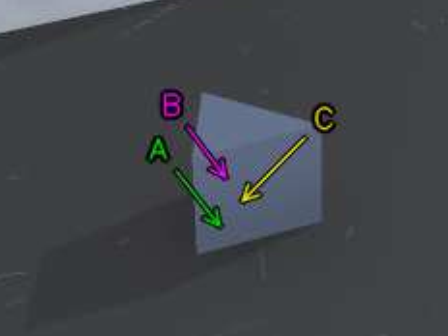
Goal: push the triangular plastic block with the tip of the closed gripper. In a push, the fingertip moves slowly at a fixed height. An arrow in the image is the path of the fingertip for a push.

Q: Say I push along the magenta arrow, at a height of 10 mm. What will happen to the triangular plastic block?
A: It slides, and turns counterclockwise by about 30° (seen from above).
